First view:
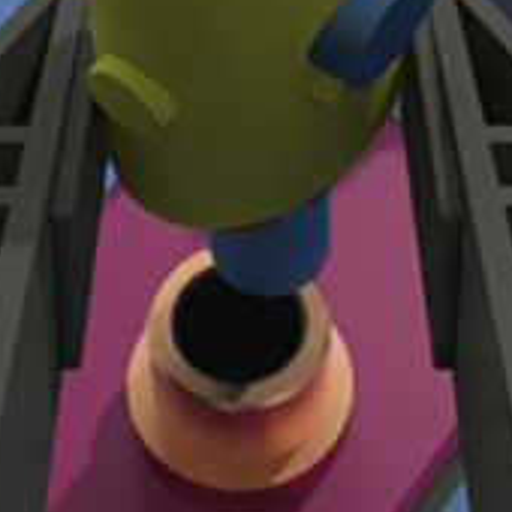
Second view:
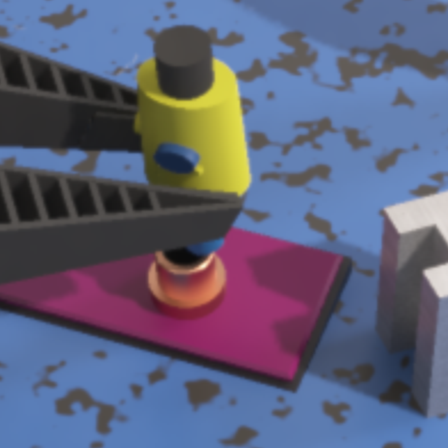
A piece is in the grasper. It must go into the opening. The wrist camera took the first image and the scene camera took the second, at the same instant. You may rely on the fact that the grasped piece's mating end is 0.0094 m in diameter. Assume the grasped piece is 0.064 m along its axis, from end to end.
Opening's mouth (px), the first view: [239, 321]
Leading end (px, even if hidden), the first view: [270, 243]
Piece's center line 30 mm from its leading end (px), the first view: [256, 22]
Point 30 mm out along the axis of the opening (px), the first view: [235, 113]
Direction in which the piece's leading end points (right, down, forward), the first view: [0.04, 0.57, 0.82]
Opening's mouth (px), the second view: [183, 248]
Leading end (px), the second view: [204, 240]
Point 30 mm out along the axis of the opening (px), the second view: [175, 165]
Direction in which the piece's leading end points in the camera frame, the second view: [0.11, 0.63, 0.77]
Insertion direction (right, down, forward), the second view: [0.10, 0.61, 0.79]
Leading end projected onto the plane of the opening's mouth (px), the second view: [205, 250]
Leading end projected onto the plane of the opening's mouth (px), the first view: [270, 268]

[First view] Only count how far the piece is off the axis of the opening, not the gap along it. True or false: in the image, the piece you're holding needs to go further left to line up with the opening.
True

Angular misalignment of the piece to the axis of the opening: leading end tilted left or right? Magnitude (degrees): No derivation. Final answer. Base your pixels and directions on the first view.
Right, 2°

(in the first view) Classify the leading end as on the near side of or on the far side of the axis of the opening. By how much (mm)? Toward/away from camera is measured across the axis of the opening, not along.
Far side, 4.5 mm
